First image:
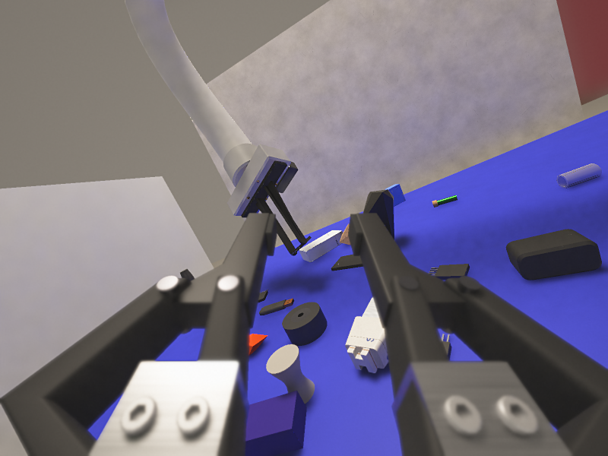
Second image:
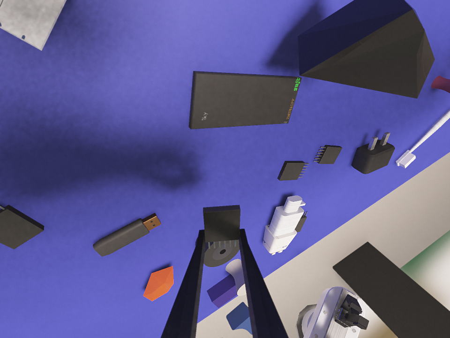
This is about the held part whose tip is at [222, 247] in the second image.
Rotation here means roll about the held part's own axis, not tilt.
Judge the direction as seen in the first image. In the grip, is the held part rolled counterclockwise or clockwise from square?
Clockwise
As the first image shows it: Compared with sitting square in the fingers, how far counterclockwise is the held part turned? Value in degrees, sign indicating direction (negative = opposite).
-4
